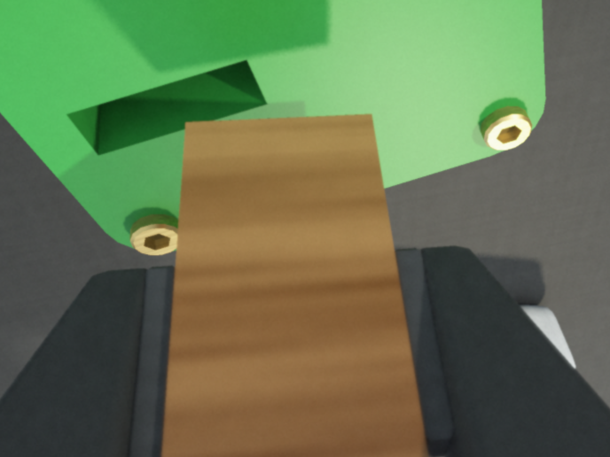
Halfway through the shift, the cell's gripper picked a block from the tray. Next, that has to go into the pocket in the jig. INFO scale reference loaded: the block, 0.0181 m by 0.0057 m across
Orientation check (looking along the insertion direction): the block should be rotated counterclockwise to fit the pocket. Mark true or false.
True

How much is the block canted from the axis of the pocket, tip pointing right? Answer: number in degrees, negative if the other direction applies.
5

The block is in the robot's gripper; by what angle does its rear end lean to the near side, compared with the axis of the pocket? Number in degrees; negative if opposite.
-1

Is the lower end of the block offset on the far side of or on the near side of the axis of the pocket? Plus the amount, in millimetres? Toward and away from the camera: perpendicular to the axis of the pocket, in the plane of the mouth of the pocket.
1.6 mm to the near side

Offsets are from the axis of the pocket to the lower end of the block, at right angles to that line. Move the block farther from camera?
Yes

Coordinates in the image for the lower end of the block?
(281, 134)

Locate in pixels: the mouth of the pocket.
(170, 109)

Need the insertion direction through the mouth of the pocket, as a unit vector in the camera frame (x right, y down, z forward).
[-0.22, -0.71, 0.67]

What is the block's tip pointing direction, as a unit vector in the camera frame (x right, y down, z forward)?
[-0.13, -0.73, 0.67]

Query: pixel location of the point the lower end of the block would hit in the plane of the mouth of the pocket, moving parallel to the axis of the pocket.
(272, 88)
